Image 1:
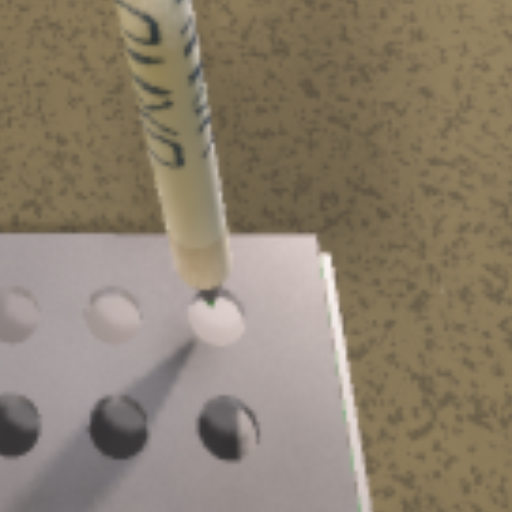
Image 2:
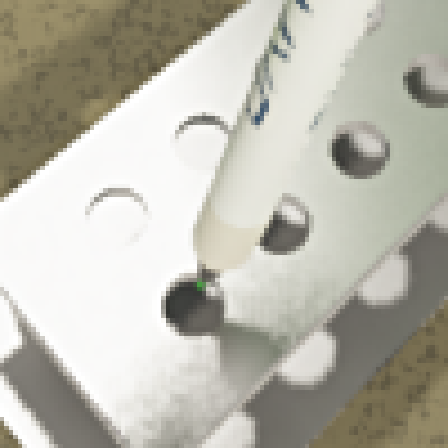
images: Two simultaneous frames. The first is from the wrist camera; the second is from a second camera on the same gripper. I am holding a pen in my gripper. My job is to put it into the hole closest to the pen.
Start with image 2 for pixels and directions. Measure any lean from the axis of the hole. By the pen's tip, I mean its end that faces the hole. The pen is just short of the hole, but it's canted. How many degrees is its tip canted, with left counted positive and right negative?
+8°

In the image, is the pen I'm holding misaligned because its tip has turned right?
No

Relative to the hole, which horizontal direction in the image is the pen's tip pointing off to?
Left

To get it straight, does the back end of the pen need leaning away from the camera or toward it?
Toward the camera

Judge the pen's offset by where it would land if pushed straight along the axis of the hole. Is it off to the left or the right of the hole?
right
